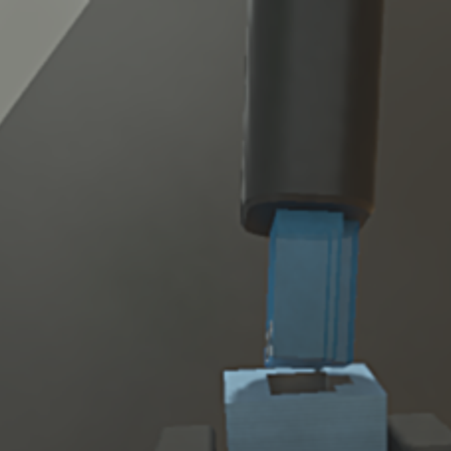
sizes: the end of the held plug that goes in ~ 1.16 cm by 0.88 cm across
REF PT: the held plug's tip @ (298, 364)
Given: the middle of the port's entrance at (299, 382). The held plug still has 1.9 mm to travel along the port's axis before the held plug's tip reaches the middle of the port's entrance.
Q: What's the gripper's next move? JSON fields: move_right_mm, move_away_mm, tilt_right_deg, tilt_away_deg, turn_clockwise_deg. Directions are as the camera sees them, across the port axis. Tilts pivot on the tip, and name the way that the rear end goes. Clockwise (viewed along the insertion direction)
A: {"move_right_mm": 0.0, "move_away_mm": 0.0, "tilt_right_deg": -4, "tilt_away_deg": -16, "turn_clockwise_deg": 1}
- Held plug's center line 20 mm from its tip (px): (306, 173)
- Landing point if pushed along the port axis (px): (299, 382)
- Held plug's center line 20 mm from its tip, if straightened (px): (292, 166)
